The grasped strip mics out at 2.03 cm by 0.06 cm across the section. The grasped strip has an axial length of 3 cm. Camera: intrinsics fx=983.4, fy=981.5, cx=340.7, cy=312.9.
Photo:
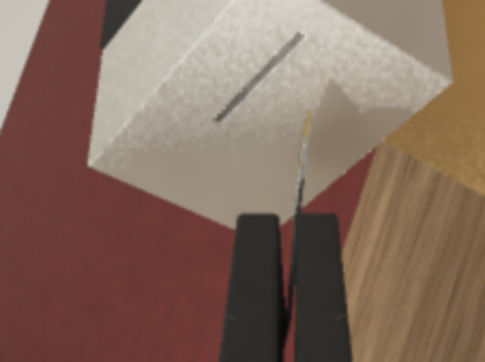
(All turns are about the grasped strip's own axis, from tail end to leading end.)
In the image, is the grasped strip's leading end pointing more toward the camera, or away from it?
Away

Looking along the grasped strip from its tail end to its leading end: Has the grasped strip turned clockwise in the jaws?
Yes

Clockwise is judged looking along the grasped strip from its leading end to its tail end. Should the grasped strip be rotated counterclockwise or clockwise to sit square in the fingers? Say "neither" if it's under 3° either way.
Clockwise
